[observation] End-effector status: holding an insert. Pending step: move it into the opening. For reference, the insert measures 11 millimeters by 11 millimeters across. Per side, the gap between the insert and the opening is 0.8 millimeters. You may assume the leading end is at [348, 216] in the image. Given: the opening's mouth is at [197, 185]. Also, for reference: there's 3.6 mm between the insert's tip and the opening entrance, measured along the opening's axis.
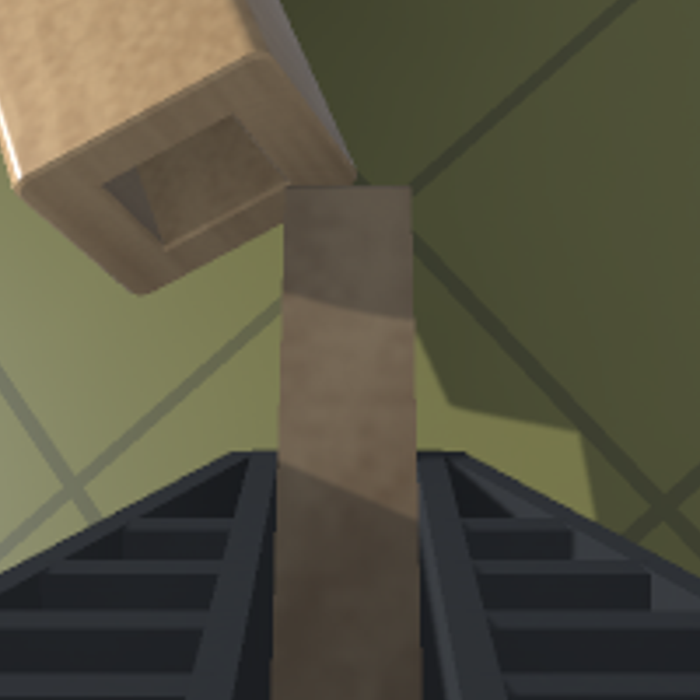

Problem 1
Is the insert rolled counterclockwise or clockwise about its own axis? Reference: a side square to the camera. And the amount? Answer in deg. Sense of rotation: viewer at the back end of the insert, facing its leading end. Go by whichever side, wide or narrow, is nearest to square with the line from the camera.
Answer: 0°
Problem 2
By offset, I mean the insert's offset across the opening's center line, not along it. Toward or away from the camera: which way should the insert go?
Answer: Toward the camera
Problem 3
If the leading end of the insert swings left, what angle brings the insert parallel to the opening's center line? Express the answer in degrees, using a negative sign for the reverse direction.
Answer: 20
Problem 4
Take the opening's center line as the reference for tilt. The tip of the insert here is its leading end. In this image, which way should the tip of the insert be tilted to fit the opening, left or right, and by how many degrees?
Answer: Left, 20 degrees
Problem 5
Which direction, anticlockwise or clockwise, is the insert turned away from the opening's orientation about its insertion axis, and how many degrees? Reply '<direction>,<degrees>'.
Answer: clockwise,20
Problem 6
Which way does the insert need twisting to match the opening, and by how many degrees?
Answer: Counterclockwise, 20°
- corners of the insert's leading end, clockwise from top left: [285, 184], [411, 184], [406, 247], [288, 246]
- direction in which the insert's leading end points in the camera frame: [0.00, -0.85, 0.52]
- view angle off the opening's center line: 55°
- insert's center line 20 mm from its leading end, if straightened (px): [430, 402]
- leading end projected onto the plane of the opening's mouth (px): [334, 186]
